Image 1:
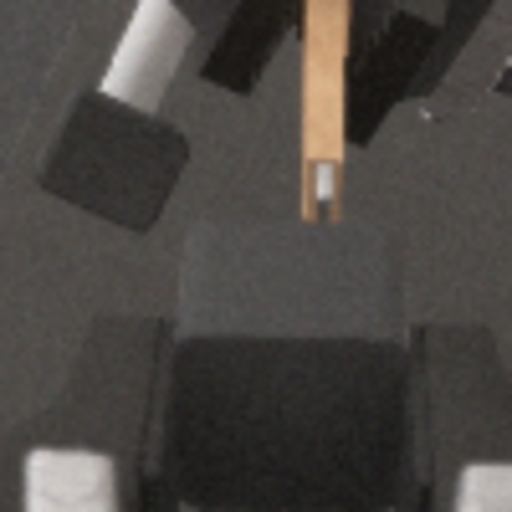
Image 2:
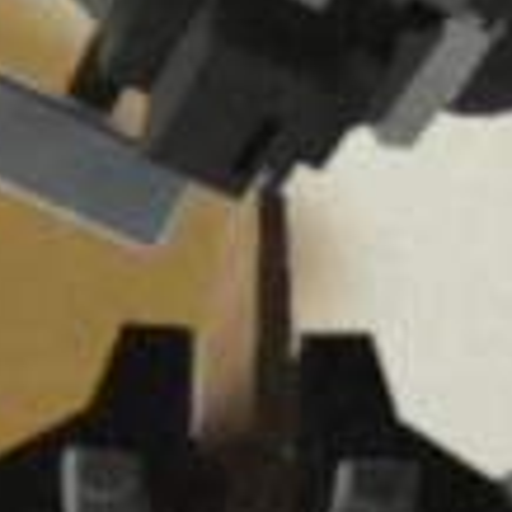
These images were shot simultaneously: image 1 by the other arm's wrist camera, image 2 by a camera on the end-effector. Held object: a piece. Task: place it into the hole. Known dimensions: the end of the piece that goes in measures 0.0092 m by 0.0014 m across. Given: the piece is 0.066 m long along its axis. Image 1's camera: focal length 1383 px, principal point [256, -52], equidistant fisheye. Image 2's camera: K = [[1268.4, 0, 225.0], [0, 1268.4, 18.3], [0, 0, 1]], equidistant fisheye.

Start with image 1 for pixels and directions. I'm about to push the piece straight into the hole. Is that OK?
Yes. It's lined up and straight, so guide it straight in.
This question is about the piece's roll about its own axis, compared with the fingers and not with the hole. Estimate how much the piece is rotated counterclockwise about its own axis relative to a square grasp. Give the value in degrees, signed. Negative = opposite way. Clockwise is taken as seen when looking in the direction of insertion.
-26
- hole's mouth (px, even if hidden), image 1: [326, 294]
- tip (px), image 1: [323, 229]
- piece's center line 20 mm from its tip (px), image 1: [324, 120]
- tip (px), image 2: [253, 193]
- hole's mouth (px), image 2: [256, 146]
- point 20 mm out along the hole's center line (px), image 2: [251, 245]
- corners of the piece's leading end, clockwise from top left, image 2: [264, 166], [274, 170], [241, 219], [232, 215]
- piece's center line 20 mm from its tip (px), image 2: [248, 302]
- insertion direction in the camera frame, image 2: [0.05, -0.51, 0.86]
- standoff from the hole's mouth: 10.4 mm
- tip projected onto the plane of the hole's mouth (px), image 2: [255, 144]
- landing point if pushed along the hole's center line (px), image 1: [323, 296]
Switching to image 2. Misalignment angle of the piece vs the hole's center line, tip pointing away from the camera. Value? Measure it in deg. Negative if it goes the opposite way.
0
